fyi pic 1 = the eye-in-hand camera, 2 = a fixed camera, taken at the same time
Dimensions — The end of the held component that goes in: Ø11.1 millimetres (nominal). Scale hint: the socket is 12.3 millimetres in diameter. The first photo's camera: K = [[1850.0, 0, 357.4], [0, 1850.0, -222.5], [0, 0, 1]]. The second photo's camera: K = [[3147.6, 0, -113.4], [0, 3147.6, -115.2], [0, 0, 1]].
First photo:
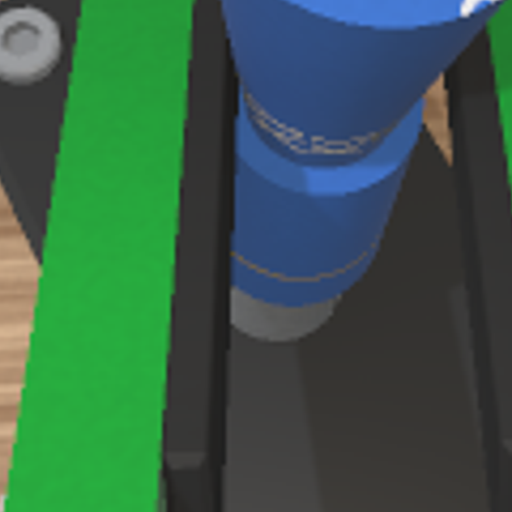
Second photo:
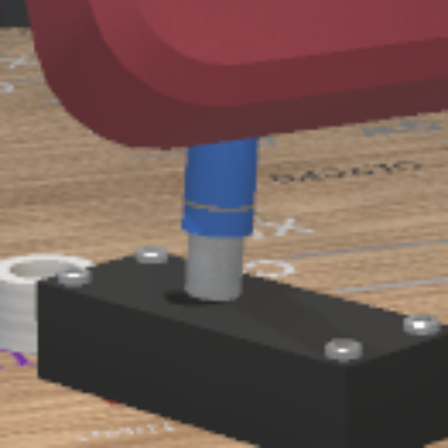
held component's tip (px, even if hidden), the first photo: (275, 277)
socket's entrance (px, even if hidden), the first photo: (243, 247)
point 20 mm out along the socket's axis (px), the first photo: (241, 149)
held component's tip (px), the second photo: (212, 293)
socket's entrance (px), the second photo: (195, 296)
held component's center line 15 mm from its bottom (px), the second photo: (217, 220)
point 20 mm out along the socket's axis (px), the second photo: (193, 199)
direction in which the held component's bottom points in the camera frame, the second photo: [-0.05, 0.99, 0.13]
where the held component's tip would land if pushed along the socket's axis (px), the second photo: (212, 299)
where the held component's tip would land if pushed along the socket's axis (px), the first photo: (275, 281)

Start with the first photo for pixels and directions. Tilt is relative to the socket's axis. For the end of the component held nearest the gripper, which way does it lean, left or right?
right

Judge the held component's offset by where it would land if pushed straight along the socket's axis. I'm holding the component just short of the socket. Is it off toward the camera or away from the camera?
It's off toward the camera.
